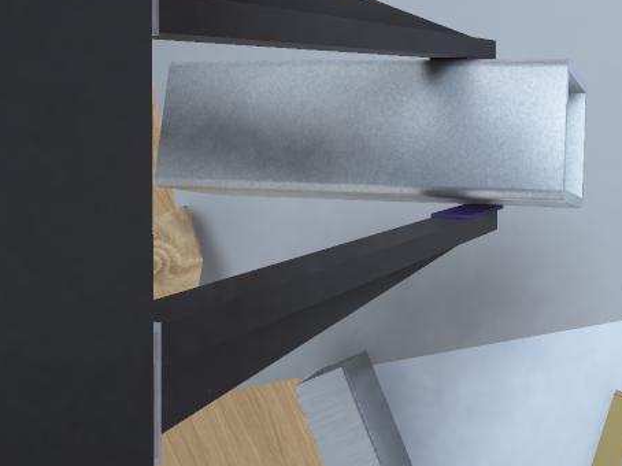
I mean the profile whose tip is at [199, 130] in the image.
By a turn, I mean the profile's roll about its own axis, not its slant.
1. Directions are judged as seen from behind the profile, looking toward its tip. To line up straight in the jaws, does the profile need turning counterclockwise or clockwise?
counterclockwise
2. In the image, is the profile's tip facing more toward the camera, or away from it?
away
